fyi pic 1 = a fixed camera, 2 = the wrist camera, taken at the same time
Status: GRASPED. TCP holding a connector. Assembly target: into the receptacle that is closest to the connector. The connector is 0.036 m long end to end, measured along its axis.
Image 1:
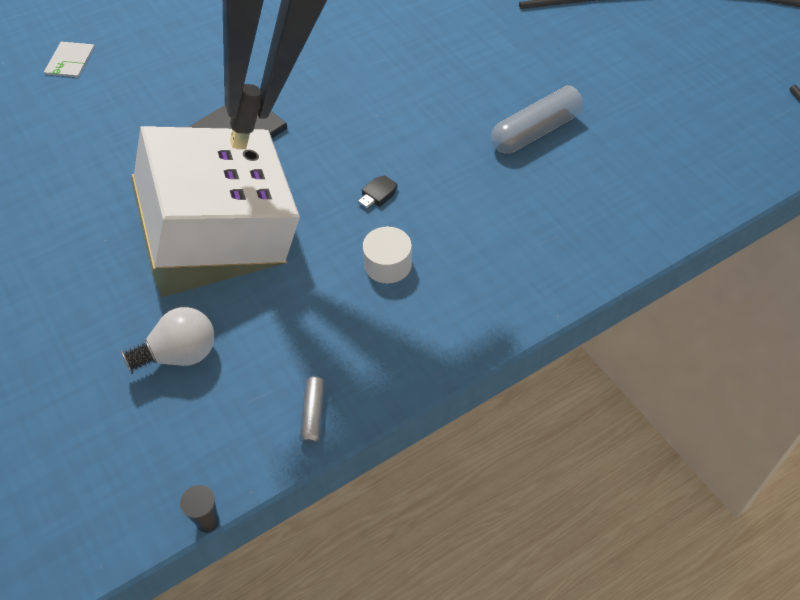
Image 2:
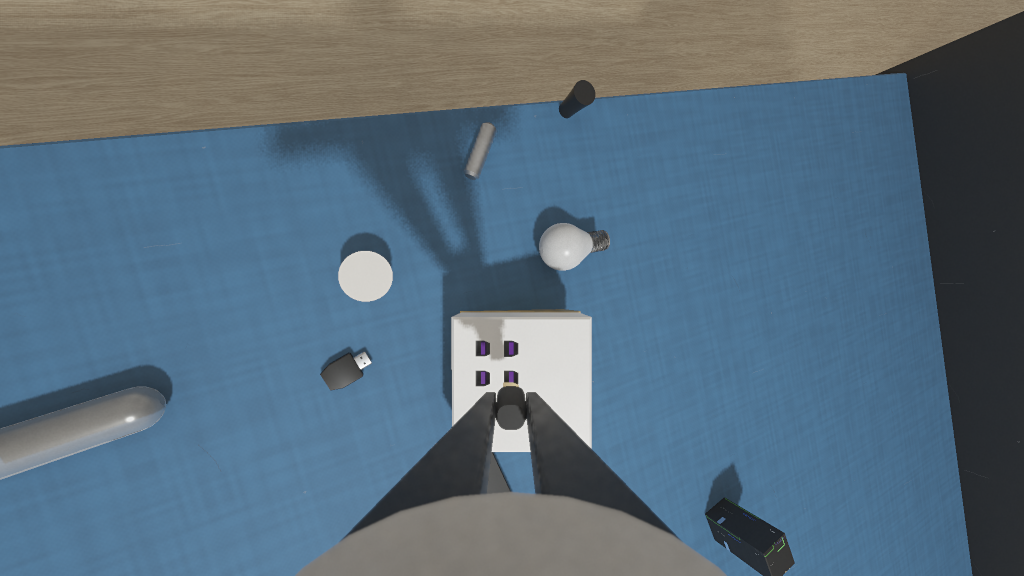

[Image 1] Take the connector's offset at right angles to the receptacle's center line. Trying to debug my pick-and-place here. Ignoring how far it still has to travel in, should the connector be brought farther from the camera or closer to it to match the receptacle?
Closer
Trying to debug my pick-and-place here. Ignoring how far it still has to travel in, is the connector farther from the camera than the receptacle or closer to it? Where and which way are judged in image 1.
Farther
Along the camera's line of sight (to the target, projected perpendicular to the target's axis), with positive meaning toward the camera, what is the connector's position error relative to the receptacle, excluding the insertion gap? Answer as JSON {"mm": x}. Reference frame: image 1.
{"mm": -0.9}
